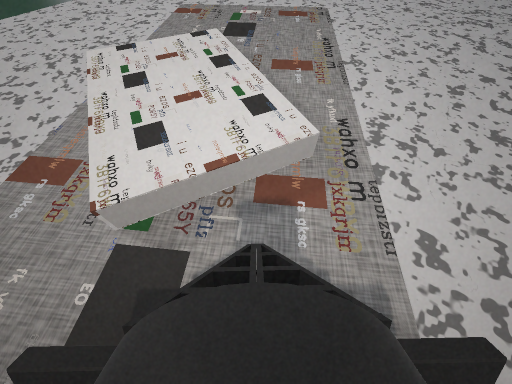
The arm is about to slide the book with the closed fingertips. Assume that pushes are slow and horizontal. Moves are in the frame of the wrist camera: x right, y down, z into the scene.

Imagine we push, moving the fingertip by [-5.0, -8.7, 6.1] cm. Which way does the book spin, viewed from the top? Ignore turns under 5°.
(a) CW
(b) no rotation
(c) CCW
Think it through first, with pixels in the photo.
The push goes from [256, 252] to [194, 123].
In the photo, it goes mostly up.
The center of mass is at [182, 96].
The push's line passes through the center of mass.
Pushing up, through the center of mass, slides it with almost no turn.
Answer: b

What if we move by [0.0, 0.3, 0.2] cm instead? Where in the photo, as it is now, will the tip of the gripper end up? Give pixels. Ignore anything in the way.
[256, 256]

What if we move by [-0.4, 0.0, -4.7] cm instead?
[244, 298]
